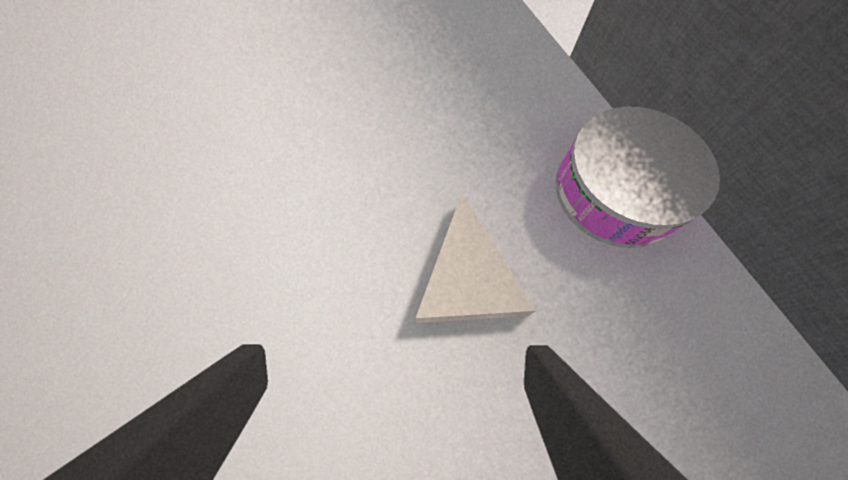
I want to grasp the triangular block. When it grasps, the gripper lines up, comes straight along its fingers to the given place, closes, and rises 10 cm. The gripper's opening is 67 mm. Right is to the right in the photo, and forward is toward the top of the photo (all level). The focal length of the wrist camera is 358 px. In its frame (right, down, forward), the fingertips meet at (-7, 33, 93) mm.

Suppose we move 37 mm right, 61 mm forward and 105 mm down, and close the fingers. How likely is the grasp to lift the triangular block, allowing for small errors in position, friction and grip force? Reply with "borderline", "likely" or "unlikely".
borderline

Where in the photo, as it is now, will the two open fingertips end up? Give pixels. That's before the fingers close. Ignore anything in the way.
(418, 269) and (530, 269)
